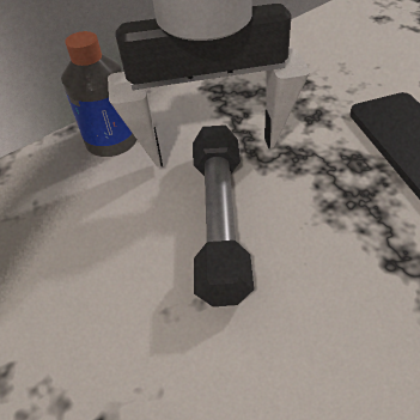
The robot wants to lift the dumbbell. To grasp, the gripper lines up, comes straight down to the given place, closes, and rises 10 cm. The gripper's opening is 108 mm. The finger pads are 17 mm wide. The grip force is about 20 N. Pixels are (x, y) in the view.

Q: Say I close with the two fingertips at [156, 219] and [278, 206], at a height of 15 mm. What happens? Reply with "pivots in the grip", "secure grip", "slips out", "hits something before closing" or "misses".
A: secure grip
